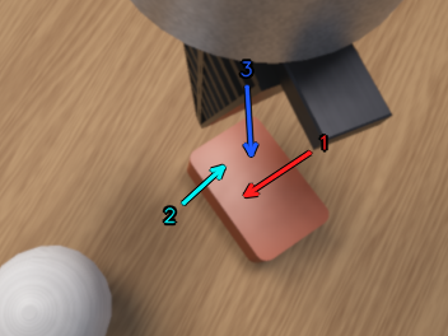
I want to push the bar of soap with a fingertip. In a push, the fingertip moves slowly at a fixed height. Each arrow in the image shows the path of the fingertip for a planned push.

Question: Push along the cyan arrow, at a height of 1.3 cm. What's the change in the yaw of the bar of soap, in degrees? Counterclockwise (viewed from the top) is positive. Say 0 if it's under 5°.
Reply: -22
